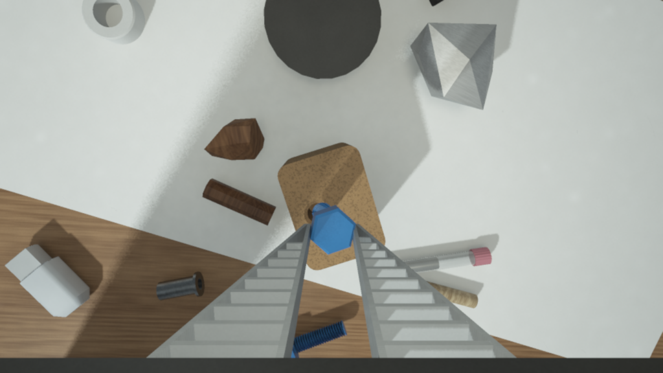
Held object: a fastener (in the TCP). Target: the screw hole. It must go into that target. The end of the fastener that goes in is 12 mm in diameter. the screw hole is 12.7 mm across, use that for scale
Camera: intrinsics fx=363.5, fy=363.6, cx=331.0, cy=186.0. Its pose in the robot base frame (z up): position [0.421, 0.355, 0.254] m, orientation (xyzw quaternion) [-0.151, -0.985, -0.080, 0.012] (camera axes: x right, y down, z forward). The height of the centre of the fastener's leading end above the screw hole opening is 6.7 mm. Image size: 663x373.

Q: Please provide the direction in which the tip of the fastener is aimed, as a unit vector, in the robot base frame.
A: [0.09, 0.03, -1.00]

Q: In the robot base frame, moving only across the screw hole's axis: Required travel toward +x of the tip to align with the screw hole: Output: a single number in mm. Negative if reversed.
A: 3.0

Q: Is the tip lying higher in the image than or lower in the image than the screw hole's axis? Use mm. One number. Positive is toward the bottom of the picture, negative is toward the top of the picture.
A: -2.5

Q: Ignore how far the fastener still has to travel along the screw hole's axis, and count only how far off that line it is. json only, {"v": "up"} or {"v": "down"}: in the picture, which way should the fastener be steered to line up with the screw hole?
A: {"v": "down"}

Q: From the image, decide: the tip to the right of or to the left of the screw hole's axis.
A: right

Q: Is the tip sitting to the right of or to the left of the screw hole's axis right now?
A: right

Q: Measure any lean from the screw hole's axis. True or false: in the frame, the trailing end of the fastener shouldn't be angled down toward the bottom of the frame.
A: False

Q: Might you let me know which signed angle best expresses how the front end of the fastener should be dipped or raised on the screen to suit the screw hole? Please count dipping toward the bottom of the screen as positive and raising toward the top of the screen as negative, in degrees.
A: -3°

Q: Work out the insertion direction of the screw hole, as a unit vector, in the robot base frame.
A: [0.00, 0.00, -1.00]

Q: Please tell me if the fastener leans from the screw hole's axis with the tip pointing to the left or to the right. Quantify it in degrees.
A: 4° left

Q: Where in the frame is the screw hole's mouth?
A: (317, 213)

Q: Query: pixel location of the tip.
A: (322, 212)

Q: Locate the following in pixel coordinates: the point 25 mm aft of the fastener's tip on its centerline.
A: (326, 220)

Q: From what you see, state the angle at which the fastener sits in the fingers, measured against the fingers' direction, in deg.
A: 9

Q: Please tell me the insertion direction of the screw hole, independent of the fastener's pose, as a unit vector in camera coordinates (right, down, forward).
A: [-0.05, -0.15, 0.99]

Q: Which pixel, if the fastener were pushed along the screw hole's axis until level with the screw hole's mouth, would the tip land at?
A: (321, 209)
